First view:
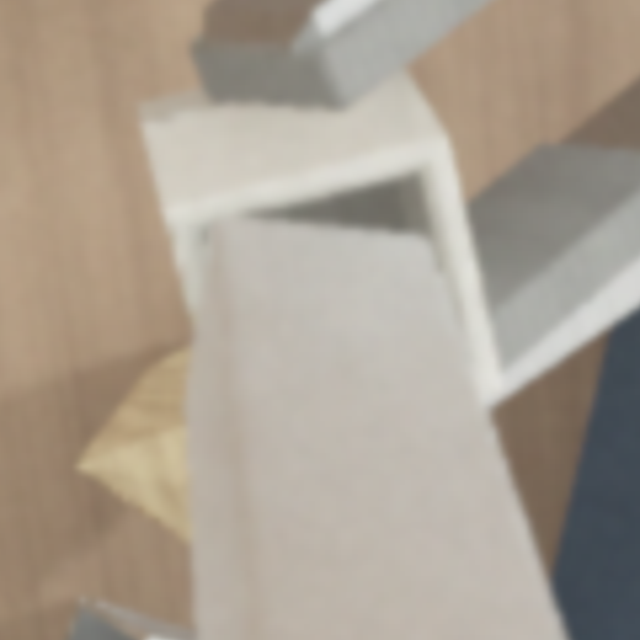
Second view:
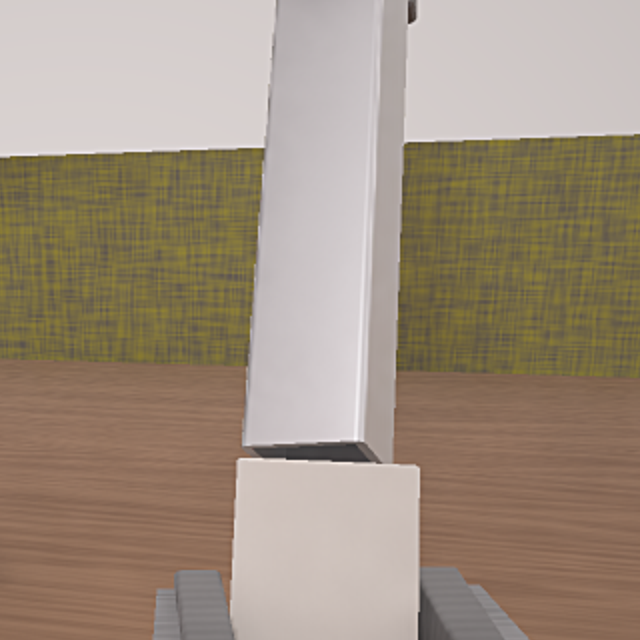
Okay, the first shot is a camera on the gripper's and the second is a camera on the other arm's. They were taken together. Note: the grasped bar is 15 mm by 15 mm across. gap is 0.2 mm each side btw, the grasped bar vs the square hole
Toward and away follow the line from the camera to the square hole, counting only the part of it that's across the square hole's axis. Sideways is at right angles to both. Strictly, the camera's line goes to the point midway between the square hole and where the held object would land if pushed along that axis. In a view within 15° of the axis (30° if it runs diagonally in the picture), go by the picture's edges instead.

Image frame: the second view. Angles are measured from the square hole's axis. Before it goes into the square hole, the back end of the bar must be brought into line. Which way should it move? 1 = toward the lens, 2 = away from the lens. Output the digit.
1
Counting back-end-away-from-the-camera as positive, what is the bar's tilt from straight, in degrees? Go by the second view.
4 degrees
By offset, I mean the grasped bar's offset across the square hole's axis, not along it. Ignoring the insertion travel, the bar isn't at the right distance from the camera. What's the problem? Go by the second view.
It's too far from the camera.
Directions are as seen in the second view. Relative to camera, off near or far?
Far
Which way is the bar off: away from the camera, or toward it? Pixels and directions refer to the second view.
away
